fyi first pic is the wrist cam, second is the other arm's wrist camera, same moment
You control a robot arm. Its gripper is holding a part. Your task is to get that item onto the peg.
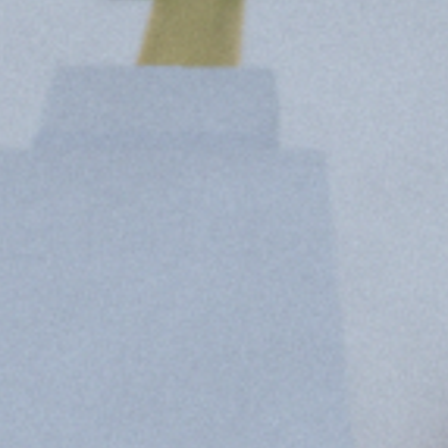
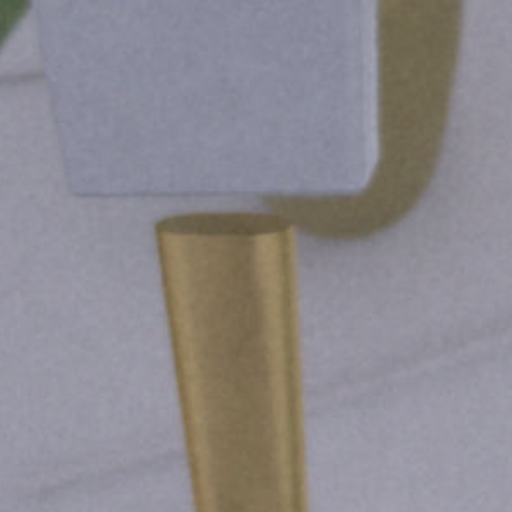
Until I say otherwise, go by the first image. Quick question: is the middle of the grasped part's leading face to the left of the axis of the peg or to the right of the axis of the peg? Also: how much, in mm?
left, 0.5 mm

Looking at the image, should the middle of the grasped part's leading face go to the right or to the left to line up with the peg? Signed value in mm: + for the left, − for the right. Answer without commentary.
-0.5

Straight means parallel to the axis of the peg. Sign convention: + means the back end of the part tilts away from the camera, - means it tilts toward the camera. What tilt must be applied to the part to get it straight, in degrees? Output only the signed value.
-3

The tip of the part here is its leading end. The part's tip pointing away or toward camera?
toward

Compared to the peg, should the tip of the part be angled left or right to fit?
Right.

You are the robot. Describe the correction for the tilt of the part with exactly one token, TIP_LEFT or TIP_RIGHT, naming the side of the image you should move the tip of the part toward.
TIP_RIGHT

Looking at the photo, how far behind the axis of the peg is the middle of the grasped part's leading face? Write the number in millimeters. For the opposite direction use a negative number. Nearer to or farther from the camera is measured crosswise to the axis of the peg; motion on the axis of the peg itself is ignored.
1.4

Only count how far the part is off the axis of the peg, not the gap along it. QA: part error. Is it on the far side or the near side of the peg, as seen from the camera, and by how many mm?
Far side, 1.4 mm

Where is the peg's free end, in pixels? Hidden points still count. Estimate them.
(178, 122)

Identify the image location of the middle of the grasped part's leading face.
(167, 149)

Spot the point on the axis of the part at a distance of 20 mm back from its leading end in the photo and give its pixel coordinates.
(151, 283)

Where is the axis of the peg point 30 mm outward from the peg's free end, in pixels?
(145, 308)

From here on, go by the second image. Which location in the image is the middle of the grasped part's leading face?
(237, 178)

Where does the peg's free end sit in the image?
(224, 223)

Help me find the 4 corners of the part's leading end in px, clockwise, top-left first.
(62, 199), (139, 165), (378, 162), (364, 195)

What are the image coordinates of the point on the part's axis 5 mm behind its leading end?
(228, 84)

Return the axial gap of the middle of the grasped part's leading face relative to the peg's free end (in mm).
2.3 mm

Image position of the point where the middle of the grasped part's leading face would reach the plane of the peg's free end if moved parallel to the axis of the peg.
(240, 218)

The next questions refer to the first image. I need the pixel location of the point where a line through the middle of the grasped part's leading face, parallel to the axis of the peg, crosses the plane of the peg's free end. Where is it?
(169, 138)

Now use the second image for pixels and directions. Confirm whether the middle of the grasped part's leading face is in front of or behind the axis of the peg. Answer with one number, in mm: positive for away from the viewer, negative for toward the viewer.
1.0

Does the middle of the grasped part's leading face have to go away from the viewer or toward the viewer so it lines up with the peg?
toward
